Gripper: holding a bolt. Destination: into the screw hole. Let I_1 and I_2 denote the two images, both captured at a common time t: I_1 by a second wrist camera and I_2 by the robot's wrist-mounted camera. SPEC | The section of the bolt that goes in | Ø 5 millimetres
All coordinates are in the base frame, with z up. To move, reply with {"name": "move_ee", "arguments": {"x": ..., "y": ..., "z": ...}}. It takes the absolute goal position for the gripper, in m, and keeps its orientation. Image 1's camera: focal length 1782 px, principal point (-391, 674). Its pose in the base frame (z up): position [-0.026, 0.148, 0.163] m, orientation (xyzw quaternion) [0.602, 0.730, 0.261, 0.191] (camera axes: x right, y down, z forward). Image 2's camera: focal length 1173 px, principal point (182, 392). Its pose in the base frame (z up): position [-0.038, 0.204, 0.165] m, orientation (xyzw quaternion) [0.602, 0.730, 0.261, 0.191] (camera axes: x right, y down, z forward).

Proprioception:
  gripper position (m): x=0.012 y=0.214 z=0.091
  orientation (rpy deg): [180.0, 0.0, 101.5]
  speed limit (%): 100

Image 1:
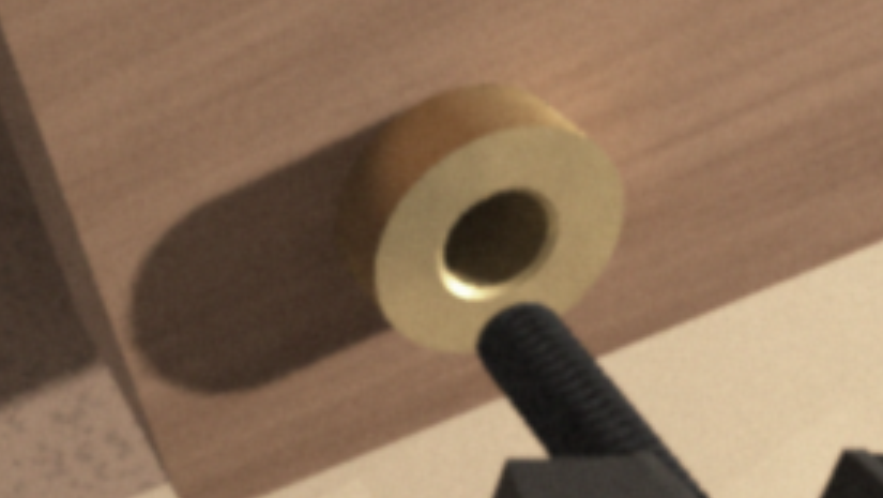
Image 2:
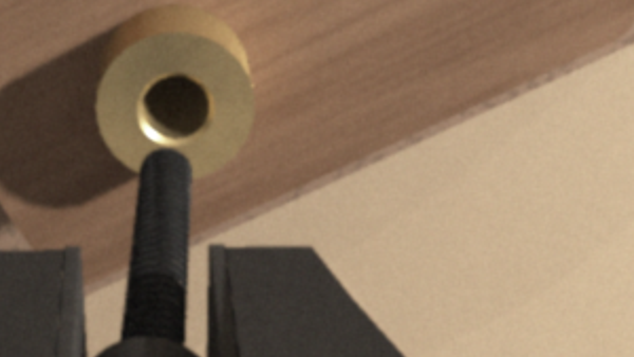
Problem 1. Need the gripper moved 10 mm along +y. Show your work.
Now at x=0.012 y=0.214 z=0.091
Move by x=0.000 y=0.010 z=0.000
x: 0.012 + 0.000 = 0.012
y: 0.214 + 0.010 = 0.224
z: 0.091 + 0.000 = 0.091
Final answer: {"name": "move_ee", "arguments": {"x": 0.012, "y": 0.224, "z": 0.091}}
